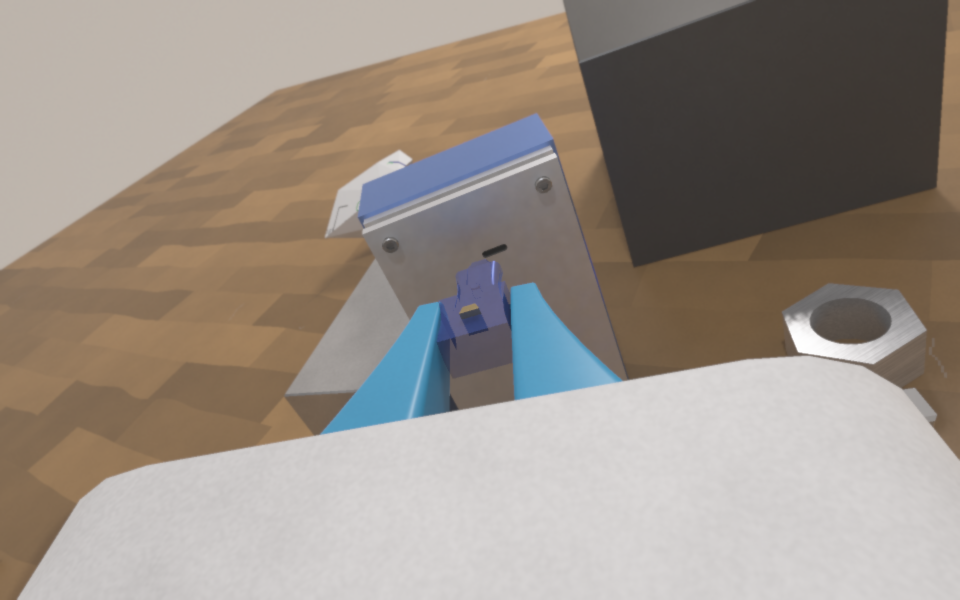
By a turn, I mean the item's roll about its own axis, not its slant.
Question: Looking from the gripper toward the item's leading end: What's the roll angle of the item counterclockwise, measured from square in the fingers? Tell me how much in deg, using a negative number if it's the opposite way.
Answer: 6
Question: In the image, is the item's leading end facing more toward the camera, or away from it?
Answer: Away
